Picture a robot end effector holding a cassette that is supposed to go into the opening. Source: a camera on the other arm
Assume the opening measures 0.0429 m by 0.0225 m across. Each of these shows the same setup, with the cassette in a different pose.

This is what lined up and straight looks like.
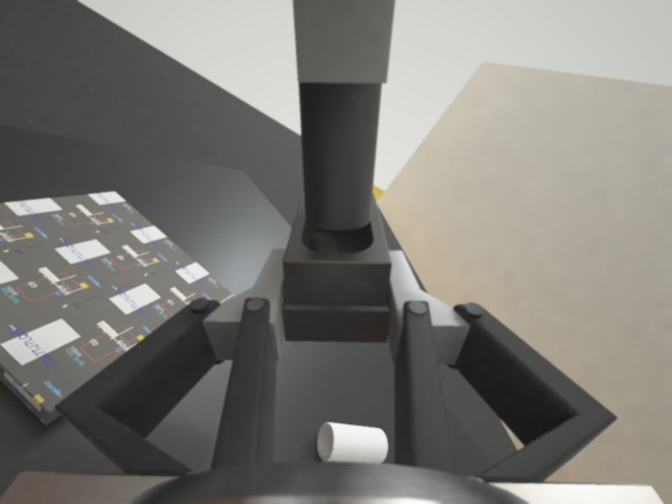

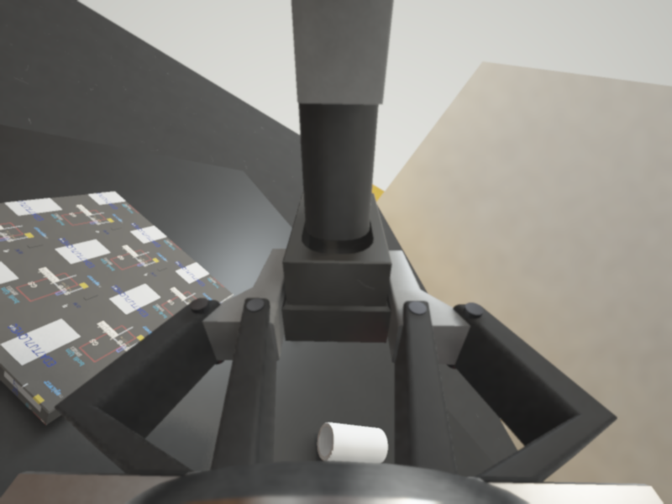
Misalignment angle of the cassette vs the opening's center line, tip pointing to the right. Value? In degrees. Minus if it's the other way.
0
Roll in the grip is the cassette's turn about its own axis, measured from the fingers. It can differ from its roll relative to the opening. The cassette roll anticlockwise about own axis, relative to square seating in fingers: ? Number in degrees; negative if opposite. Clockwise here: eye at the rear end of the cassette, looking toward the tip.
0
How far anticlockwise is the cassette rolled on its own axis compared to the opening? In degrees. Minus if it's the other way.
0
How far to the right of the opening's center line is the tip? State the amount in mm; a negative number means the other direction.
-0.1
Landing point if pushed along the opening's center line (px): (337, 219)

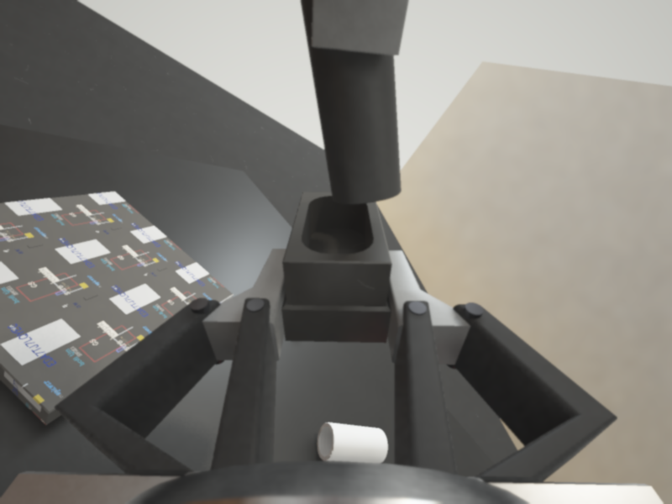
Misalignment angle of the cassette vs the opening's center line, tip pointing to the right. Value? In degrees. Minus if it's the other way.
10
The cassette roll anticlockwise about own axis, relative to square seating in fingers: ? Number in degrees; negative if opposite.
1
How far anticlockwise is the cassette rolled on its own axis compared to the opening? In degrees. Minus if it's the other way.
1
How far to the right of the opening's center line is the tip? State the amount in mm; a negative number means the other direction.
8.0
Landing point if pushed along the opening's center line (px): (361, 220)

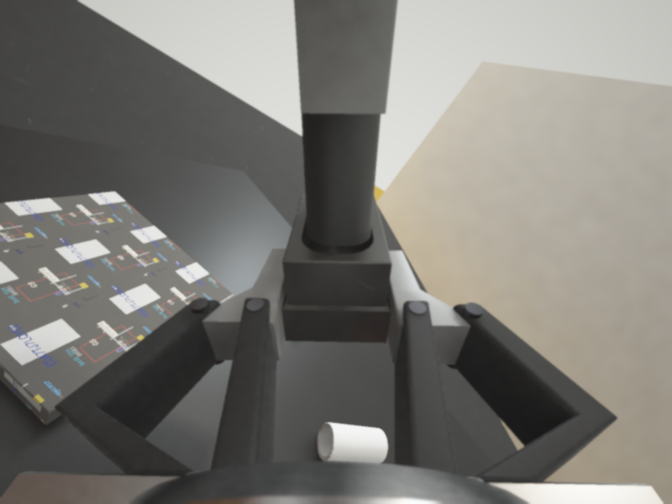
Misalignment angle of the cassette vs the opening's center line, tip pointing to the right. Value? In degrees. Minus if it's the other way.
0
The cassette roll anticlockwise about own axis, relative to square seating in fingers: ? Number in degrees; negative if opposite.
0
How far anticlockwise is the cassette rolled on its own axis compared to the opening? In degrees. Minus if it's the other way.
0
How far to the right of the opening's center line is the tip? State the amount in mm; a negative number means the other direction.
0.4
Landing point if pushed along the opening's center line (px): (339, 220)

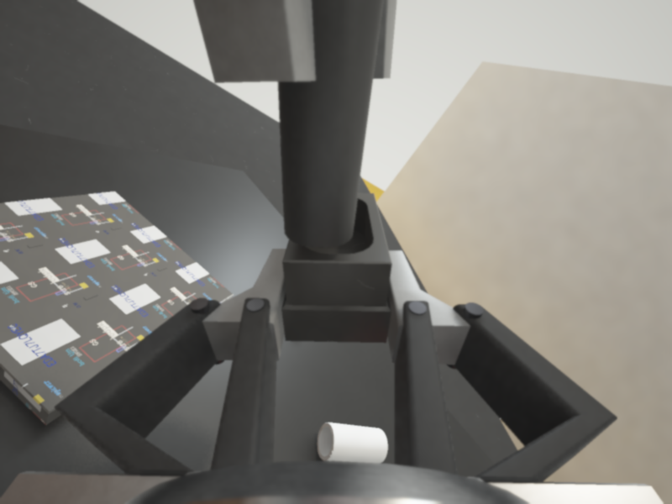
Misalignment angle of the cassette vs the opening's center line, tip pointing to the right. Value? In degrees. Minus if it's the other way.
-3
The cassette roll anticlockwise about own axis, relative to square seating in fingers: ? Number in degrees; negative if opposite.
27
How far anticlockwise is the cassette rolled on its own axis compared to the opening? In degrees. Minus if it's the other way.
3
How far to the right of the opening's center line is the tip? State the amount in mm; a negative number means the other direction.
-6.1
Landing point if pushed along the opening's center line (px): (319, 227)

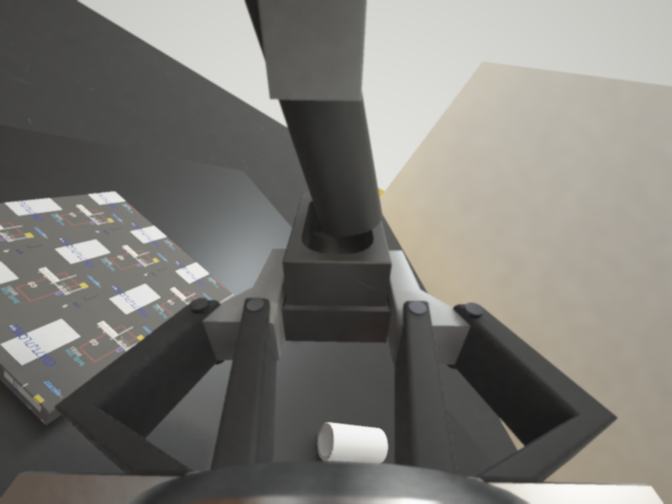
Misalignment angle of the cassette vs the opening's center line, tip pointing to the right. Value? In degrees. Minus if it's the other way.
14
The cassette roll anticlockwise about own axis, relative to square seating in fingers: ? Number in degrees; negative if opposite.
-1
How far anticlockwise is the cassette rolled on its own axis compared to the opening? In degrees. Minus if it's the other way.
-1
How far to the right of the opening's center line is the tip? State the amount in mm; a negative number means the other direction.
4.3
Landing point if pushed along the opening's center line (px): (350, 215)

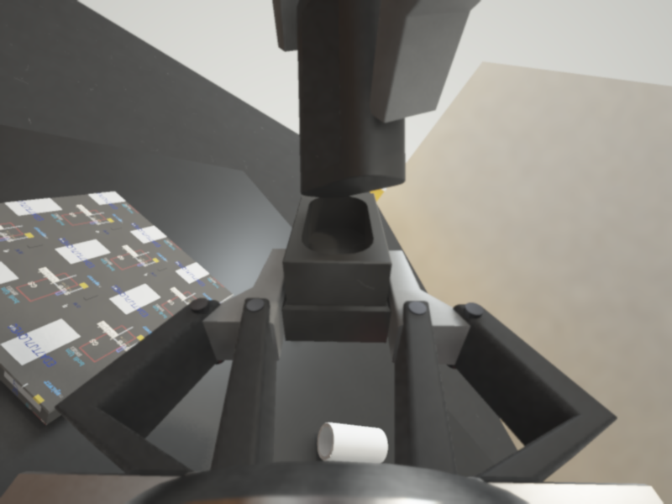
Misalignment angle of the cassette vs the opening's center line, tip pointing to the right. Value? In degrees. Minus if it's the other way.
2
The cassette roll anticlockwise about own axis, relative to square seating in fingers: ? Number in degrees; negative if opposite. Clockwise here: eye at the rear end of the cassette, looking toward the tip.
-4
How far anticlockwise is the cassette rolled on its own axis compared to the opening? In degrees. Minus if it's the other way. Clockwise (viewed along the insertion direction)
35
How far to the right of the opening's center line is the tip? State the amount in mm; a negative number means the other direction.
3.0
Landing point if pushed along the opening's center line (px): (346, 221)
